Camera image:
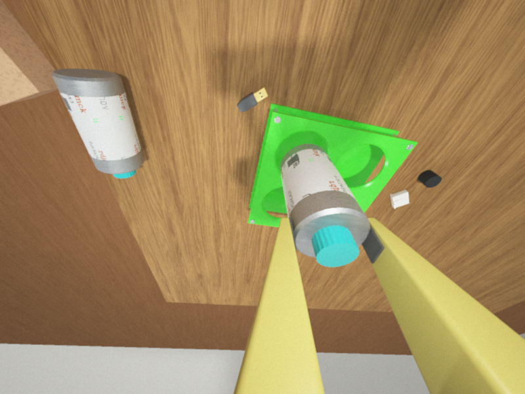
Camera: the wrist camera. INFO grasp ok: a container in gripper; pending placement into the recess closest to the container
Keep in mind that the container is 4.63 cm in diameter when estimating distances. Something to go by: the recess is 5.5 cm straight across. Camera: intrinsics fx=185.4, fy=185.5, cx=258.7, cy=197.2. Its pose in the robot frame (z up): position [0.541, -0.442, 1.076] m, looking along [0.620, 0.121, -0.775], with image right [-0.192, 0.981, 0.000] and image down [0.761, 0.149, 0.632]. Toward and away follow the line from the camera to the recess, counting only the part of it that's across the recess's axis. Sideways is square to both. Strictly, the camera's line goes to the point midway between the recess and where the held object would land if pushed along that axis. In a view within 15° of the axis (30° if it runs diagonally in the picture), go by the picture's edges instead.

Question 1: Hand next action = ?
It's lined up and straight, so guide it straight in.
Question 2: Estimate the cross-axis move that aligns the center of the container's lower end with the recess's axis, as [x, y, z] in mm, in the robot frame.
[1.6, 2.1, 0.0]
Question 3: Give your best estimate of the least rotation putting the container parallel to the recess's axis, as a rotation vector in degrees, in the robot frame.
[0, 0, 0]
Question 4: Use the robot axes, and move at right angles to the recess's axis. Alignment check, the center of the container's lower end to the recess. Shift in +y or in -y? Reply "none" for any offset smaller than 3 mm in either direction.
none
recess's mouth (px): [301, 158]
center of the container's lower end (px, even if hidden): [303, 165]
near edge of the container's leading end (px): [296, 147]
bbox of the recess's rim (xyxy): [275, 132, 328, 179]
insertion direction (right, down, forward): [0.00, -0.63, 0.78]
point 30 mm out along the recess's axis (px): [307, 173]
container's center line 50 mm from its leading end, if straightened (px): [315, 198]
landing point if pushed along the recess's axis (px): [300, 156]
